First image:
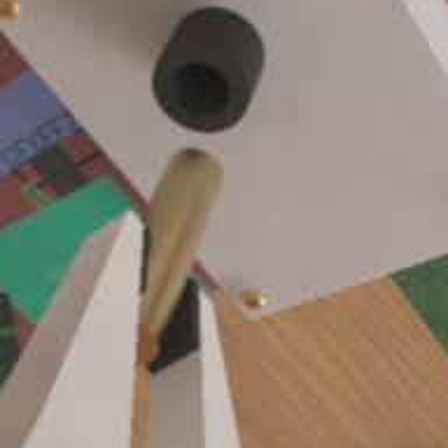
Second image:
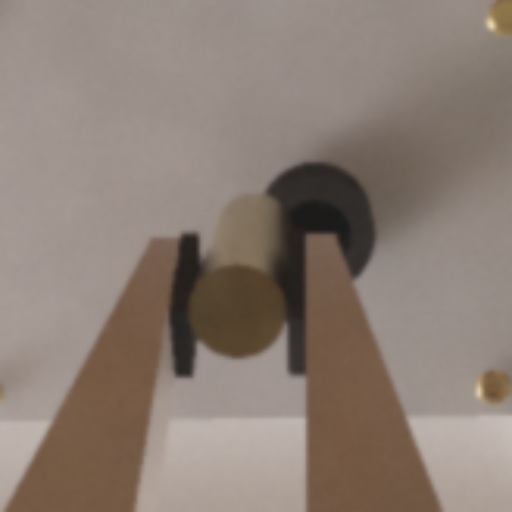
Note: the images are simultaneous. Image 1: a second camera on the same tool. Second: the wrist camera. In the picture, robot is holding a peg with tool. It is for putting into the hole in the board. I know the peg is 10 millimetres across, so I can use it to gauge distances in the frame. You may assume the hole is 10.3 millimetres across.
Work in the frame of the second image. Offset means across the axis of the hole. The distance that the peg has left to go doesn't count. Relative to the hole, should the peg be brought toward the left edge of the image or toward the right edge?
It should be brought toward the right edge.

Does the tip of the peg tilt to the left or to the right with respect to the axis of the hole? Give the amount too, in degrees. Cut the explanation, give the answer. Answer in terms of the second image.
0.0°

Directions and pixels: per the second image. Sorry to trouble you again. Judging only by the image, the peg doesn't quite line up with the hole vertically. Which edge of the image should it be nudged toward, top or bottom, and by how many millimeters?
Bottom, 3.2 mm

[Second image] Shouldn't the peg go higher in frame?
No
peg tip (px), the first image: [195, 173]
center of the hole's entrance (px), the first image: [200, 90]
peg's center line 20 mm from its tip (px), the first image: [161, 253]
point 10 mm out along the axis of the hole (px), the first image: [184, 124]
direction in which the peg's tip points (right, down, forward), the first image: [0.28, -0.73, 0.63]
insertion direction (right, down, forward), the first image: [0.28, -0.73, 0.63]
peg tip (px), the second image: [254, 230]
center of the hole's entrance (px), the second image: [314, 236]
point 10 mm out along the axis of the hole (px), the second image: [315, 253]
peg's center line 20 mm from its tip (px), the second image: [246, 267]
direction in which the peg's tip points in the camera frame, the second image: [0.04, -0.32, 0.95]
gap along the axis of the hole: 11.2 mm
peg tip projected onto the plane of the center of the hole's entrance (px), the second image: [257, 213]
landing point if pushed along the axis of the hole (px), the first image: [212, 134]

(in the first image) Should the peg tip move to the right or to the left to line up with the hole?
left

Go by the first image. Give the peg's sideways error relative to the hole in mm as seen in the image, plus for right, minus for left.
+4.8 mm
